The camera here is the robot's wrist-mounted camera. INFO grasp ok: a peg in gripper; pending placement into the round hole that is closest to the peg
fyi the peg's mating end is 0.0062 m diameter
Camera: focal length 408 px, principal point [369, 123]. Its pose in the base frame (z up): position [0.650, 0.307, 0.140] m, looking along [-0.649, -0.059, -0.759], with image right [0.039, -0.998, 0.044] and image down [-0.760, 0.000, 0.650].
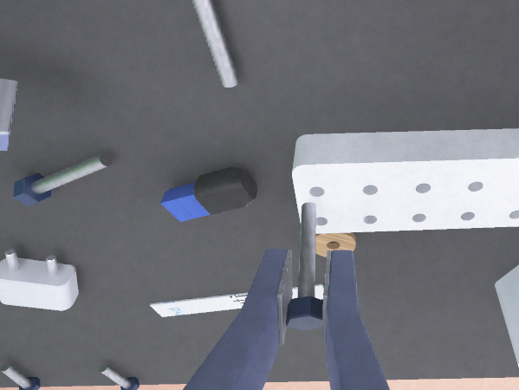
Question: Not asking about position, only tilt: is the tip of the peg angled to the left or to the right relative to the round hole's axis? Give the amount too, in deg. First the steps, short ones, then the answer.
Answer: Tip at [309, 206]
30 mm back along its center line: [306, 274]
If it were straight, that would be at [303, 272]
The difference has a component of 3.6 px to the right
At about 2.74 px/mm, that's 3.6 / 2.74 = 1.3 mm
Its tail end leans asin(1.3 / 30) = 2° that way, so its tip points to the left
So: left, 2°
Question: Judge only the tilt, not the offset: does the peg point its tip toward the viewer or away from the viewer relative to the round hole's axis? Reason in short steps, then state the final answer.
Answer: Tip at [309, 206]
30 mm back along its center line: [306, 274]
If it were straight, that would be at [303, 272]
The difference has a component of 2.9 px away from the viewer
At about 1.42 px/mm, that's 2.9 / 1.42 = 2.0 mm
Its tail end leans asin(2.0 / 30) = 4° that way, so its tip points toward the viewer
So: toward
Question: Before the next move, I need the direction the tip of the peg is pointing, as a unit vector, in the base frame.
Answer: [0.07, 0.04, -1.00]
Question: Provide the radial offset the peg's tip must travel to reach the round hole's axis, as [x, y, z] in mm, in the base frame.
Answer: [0.2, -2.9, 0.0]
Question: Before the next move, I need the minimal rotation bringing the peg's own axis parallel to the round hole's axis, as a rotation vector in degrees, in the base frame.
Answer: [-2, 4, 0]
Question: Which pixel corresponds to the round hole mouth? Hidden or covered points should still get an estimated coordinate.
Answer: [316, 191]
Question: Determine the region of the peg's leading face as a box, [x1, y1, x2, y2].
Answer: [301, 202, 316, 210]
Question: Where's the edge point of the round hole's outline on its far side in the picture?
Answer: [316, 196]
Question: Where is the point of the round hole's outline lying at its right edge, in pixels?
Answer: [324, 192]
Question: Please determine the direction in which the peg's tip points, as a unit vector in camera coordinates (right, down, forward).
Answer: [-0.08, -0.70, 0.71]
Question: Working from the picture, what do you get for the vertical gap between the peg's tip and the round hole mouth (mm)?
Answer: 7.7 mm
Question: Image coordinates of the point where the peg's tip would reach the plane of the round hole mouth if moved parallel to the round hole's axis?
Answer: [310, 192]
